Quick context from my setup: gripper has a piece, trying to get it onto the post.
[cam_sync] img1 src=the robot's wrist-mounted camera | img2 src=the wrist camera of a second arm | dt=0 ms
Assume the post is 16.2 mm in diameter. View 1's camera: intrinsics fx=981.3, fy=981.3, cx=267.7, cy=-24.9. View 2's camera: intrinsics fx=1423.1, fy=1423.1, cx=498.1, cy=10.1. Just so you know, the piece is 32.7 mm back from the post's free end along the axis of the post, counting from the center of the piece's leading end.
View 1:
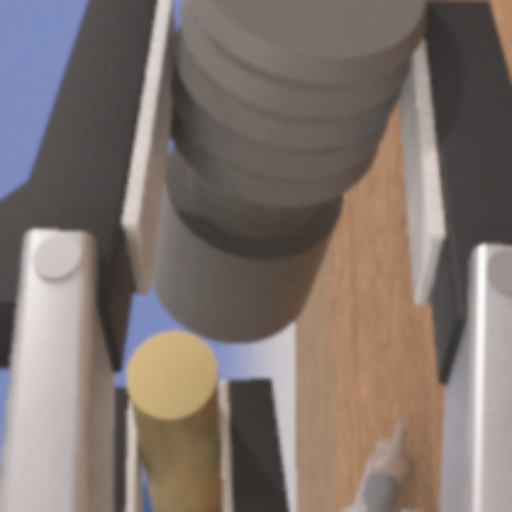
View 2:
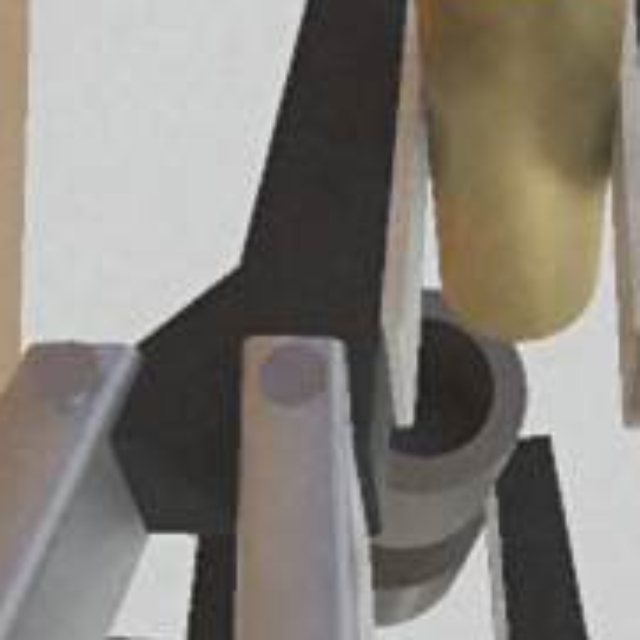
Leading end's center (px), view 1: (231, 267)
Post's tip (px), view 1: (172, 373)
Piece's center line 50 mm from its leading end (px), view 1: (292, 45)
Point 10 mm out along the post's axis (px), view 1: (168, 346)
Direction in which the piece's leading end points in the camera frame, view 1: [-0.18, 0.74, 0.65]
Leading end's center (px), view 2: (423, 385)
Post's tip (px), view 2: (518, 267)
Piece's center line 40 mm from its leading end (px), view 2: (388, 488)
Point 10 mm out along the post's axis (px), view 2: (518, 310)
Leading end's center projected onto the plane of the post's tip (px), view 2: (407, 259)
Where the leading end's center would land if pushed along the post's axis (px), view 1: (235, 365)
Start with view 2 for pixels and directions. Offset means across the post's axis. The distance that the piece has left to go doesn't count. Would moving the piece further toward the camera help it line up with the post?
Yes
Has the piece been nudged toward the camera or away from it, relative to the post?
Away from it
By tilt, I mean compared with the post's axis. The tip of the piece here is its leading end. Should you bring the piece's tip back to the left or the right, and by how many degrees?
The left, 9.9°
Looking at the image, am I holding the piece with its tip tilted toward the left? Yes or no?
No
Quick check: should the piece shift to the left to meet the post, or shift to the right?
It should shift to the right.
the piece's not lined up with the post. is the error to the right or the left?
to the left
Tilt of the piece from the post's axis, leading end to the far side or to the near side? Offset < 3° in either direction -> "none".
none
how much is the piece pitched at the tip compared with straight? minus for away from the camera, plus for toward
+1.6°
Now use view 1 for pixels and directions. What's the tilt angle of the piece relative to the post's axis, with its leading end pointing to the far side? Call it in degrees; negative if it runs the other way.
-0.1
